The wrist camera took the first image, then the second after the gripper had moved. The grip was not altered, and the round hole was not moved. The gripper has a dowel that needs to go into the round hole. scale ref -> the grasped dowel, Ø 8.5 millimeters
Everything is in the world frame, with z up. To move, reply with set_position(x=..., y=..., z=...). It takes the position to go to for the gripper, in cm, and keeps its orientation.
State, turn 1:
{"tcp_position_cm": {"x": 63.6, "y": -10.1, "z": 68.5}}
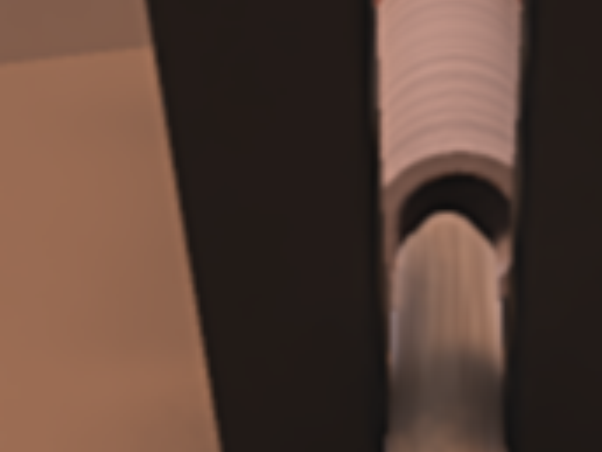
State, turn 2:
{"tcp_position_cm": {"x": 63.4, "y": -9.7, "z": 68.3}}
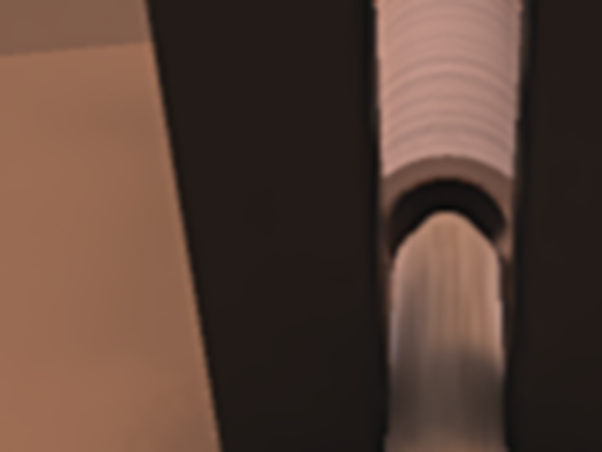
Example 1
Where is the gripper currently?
{"x": 63.4, "y": -9.7, "z": 68.3}
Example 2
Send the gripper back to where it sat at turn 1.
set_position(x=63.6, y=-10.1, z=68.5)
